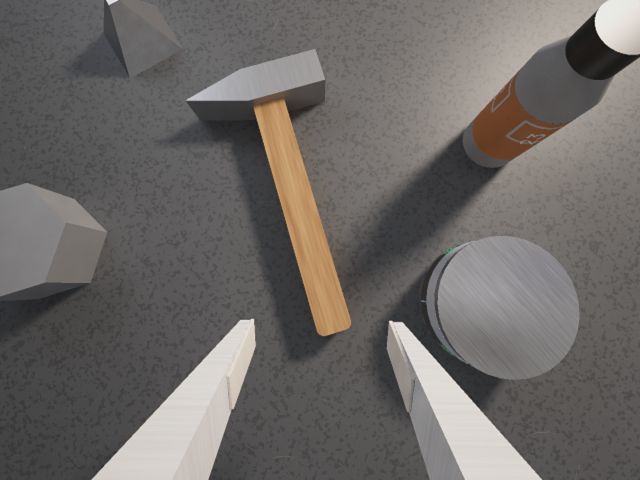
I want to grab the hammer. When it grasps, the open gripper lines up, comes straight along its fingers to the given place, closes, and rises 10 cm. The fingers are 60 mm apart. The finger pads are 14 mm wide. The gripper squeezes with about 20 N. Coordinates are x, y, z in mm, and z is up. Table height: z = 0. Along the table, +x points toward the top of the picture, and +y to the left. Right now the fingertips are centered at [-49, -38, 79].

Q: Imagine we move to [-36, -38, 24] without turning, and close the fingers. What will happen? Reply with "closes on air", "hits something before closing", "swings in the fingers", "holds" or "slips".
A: closes on air

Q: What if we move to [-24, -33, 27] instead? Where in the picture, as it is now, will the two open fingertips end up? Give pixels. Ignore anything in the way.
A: [265, 279] and [359, 281]

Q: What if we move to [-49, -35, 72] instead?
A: [250, 330] and [375, 331]
